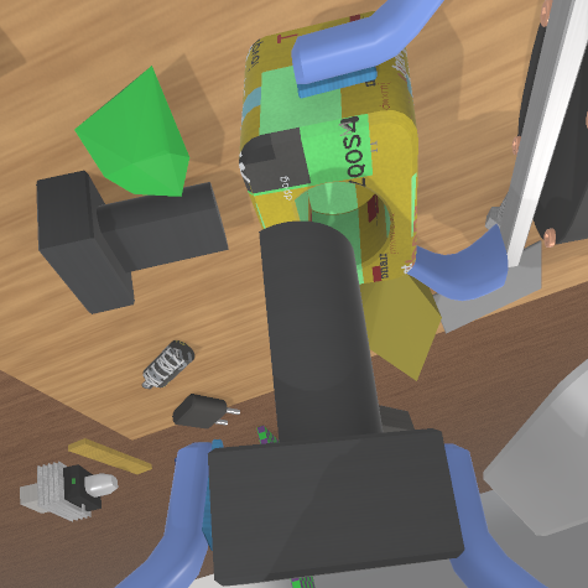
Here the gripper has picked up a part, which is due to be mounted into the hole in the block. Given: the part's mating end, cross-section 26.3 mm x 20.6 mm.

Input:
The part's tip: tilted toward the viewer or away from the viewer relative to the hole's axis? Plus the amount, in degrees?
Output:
toward, 5°
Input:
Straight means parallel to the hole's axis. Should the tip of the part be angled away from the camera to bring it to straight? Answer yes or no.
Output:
yes
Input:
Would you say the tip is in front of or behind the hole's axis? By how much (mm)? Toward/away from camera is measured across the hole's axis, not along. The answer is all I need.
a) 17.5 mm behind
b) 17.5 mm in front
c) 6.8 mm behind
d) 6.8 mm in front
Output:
b
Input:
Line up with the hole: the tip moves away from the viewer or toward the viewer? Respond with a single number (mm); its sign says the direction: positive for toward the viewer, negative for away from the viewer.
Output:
-17.5
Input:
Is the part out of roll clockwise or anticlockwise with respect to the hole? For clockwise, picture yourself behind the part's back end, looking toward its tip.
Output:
clockwise
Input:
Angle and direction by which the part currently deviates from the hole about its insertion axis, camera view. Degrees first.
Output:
14° clockwise
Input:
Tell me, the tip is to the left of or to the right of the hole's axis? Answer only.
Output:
left
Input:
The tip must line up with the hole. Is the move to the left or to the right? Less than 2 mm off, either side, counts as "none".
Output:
right
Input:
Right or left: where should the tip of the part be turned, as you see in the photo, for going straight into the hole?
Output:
right
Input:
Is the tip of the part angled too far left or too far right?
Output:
Too far left
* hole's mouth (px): (336,233)
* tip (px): (296,266)
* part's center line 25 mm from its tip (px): (308,368)
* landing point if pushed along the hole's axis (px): (296,176)
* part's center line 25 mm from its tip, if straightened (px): (295,363)
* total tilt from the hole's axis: 7°
